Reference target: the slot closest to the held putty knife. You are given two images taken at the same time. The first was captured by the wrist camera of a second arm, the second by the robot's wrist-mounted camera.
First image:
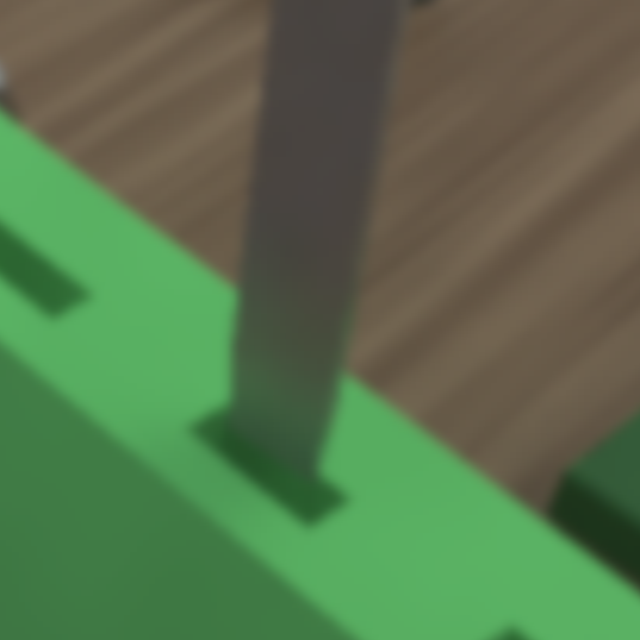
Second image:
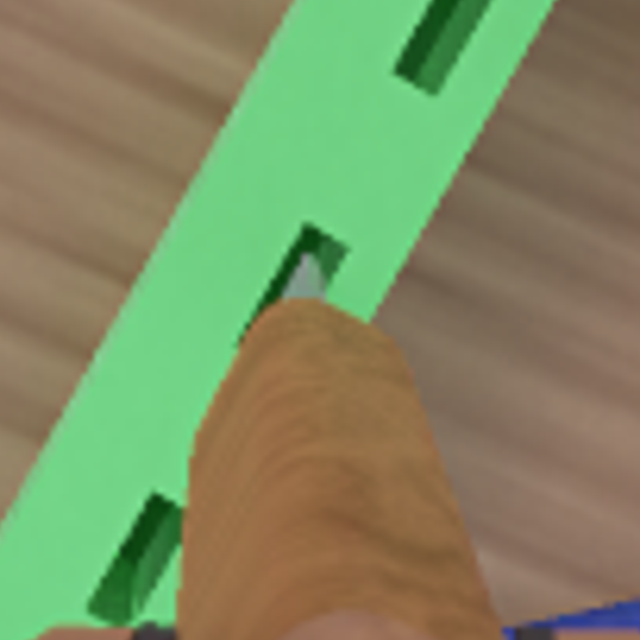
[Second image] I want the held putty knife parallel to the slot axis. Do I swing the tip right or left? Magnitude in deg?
1 degree left
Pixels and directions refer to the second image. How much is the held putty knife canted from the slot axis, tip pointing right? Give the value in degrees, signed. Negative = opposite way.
1
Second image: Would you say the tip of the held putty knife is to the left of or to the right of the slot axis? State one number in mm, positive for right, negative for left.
-0.6
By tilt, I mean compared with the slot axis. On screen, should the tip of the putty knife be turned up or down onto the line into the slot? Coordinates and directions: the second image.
down
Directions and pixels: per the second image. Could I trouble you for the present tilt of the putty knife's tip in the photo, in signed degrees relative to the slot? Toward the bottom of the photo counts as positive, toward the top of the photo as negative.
-3°
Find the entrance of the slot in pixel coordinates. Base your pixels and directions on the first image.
(267, 463)
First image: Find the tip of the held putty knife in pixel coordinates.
(272, 452)
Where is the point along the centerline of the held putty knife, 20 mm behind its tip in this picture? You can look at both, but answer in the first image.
(301, 254)
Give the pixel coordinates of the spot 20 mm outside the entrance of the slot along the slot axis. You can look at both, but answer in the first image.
(311, 273)
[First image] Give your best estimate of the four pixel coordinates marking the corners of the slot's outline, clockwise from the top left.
(184, 428), (227, 400), (352, 499), (309, 529)
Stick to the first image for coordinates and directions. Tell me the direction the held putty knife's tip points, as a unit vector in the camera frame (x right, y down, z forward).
[0.01, 0.66, 0.75]
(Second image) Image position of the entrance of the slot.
(292, 297)
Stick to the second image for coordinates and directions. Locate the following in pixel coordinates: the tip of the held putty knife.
(286, 296)
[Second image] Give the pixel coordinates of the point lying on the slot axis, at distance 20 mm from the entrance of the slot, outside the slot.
(300, 323)
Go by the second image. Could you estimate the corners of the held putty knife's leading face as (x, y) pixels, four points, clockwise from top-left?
(305, 253), (311, 256), (267, 339), (261, 336)
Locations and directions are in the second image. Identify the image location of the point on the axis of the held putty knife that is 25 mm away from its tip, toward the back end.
(292, 347)
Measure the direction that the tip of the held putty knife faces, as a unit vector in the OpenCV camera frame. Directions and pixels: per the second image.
[-0.06, -0.26, 0.96]
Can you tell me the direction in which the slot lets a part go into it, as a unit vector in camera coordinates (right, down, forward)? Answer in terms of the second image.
[-0.08, -0.20, 0.98]
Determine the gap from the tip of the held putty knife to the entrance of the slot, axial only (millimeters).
0.7
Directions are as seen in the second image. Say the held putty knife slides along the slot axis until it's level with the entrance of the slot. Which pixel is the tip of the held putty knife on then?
(286, 295)
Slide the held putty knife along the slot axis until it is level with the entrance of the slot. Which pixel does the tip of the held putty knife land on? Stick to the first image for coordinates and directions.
(270, 459)
